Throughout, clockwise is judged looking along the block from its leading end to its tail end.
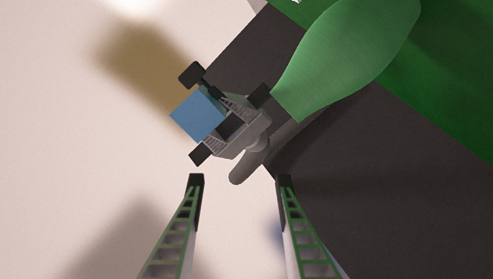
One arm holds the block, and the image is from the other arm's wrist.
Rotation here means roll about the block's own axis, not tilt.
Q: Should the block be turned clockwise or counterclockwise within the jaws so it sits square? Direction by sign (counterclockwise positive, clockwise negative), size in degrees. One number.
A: 2
